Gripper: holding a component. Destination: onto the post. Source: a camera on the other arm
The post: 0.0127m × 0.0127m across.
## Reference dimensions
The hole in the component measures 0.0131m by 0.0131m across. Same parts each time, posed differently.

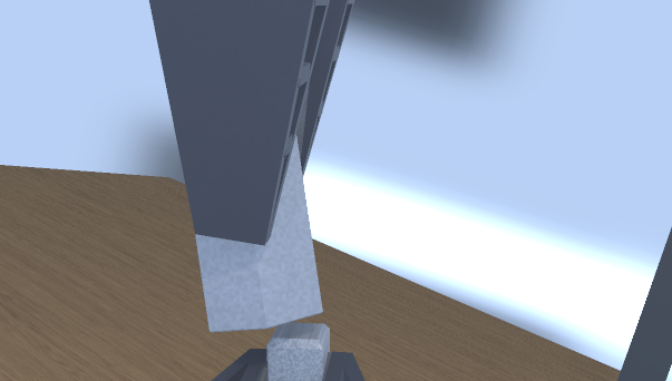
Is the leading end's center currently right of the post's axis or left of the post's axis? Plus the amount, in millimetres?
left, 7.3 mm
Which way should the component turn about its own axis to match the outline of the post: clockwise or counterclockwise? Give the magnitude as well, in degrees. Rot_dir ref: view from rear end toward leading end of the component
clockwise, 13°
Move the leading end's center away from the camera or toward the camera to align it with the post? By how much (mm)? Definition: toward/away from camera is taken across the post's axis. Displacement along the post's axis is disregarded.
toward, 1.3 mm
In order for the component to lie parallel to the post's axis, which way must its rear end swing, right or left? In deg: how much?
right, 8°
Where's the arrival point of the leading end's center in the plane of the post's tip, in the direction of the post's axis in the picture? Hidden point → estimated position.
[267, 329]

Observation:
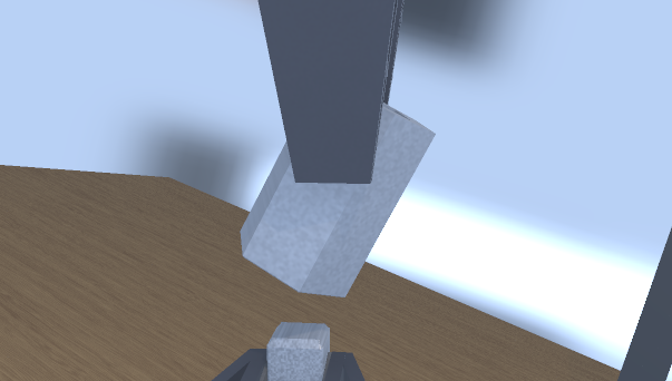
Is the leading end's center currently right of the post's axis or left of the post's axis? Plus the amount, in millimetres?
left, 1.8 mm
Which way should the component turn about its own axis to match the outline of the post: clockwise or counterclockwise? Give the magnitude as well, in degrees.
clockwise, 18°
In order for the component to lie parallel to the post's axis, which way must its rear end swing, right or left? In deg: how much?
left, 27°
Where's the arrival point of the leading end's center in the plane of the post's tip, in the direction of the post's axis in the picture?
[291, 330]

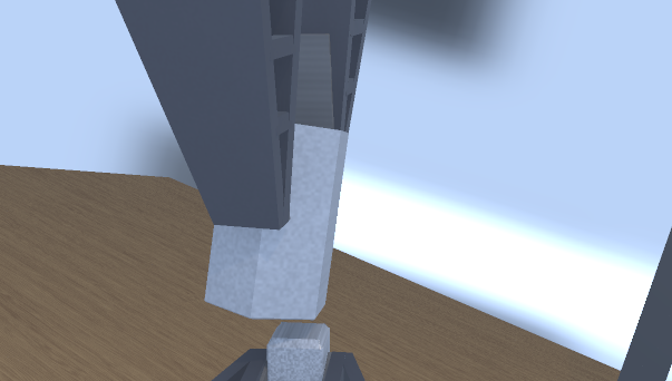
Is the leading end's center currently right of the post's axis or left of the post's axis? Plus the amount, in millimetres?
left, 7.3 mm
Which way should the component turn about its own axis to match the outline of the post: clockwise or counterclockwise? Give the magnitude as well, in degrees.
counterclockwise, 2°
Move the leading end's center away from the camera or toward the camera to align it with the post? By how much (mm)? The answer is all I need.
toward, 1.3 mm
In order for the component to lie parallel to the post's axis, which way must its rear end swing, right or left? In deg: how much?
left, 8°
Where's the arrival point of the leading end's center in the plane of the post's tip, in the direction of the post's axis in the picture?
[267, 329]
